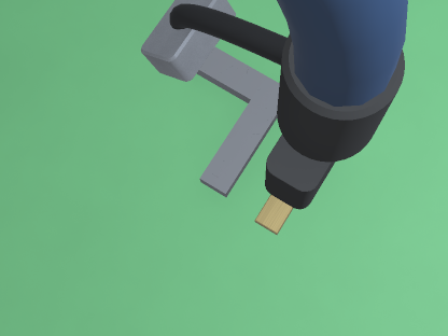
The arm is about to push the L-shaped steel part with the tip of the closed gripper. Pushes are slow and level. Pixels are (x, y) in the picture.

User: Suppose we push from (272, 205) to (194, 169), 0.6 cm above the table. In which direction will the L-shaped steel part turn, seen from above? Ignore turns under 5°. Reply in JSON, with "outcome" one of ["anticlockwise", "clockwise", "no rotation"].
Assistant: {"outcome": "clockwise"}
